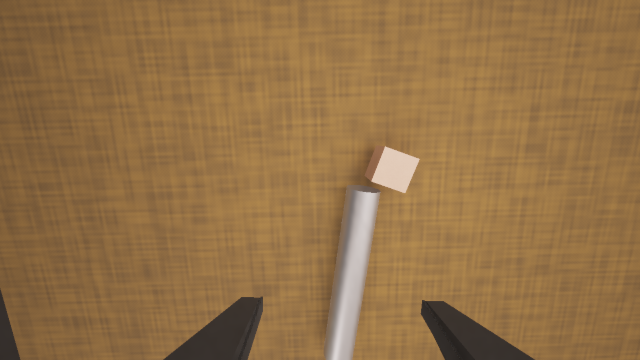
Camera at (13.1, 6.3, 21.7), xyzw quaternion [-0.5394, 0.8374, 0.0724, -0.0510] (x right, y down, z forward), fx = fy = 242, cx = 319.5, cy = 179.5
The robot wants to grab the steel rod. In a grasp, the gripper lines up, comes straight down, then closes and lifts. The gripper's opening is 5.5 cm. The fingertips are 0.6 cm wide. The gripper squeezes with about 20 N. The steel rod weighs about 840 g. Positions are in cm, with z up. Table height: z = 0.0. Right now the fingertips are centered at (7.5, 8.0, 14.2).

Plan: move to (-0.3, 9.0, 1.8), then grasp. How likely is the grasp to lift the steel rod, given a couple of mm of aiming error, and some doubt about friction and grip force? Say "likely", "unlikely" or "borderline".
borderline

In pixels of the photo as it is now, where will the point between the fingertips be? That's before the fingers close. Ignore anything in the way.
(352, 284)

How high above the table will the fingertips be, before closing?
1.8 cm
